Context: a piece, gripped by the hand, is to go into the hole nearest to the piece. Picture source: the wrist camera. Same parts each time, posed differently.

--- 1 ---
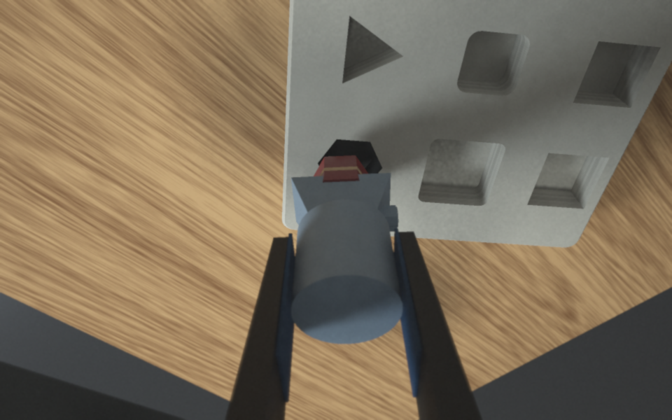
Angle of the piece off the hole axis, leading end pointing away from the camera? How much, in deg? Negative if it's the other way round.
0

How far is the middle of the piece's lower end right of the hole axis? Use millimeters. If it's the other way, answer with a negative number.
-3.6

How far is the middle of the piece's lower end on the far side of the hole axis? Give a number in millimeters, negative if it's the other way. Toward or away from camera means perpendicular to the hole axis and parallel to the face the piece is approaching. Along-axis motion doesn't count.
0.2
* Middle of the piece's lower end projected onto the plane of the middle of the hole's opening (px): (340, 166)
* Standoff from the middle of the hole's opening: 7.7 mm

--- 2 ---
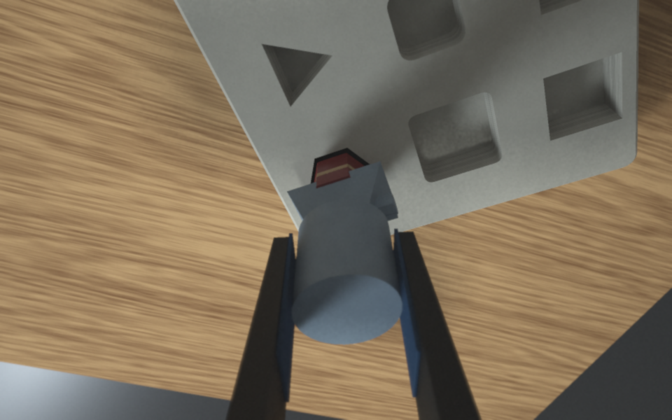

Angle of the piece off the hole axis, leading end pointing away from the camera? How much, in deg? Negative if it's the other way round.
0

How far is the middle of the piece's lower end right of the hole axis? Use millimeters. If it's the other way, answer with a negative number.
0.0

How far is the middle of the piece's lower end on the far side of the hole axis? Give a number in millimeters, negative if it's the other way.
0.1
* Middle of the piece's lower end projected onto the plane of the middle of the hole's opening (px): (341, 177)
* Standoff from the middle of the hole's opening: 0.2 mm

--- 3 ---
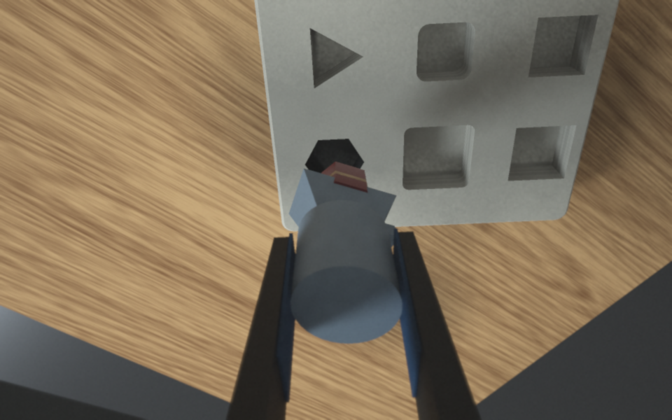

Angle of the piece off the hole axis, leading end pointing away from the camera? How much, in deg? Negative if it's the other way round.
0

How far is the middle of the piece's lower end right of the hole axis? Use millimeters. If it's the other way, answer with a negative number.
2.3

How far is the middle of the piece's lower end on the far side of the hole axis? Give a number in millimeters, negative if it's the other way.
-1.7
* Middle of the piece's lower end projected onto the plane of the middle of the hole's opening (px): (340, 159)
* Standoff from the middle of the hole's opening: 23.3 mm
